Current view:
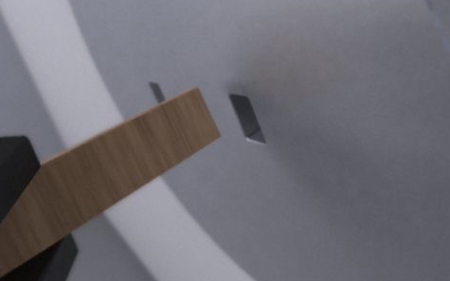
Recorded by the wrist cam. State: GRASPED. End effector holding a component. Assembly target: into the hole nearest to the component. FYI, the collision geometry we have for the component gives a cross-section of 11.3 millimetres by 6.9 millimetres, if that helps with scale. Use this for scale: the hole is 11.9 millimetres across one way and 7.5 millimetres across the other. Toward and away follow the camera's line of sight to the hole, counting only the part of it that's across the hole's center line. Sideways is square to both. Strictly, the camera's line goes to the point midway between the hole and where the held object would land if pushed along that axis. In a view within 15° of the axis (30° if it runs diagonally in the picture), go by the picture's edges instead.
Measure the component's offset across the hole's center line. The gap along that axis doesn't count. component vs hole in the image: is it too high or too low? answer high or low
high

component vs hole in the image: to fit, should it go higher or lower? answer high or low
low

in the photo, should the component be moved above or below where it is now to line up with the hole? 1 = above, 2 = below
2

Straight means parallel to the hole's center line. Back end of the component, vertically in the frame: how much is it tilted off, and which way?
3°, up

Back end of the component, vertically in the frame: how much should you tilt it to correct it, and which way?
3°, down

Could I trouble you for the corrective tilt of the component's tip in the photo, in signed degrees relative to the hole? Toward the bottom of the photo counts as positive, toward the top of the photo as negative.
-3°

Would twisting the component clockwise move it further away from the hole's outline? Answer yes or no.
No

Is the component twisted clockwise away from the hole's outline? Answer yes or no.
No

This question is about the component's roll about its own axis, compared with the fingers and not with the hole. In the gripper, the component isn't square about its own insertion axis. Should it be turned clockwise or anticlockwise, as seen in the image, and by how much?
clockwise, 29°

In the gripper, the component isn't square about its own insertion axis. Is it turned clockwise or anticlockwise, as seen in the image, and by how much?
anticlockwise, 29°

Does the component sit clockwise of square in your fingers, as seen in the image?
No
